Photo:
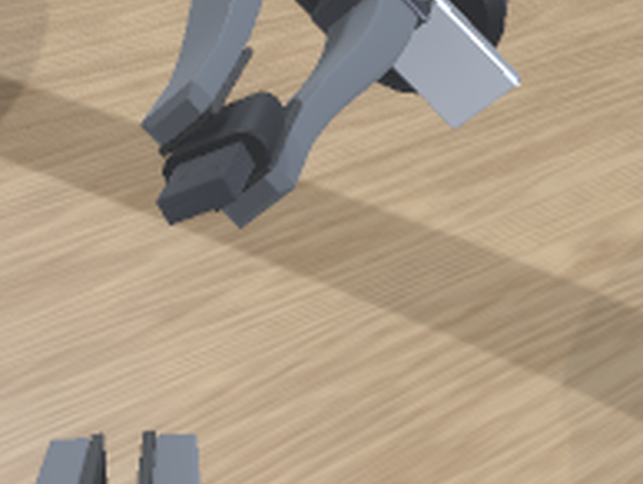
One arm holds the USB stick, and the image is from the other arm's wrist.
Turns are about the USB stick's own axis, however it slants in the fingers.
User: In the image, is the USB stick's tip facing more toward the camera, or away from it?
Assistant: Toward
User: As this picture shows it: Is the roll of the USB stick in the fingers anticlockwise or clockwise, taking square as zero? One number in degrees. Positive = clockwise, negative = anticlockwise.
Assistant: 16
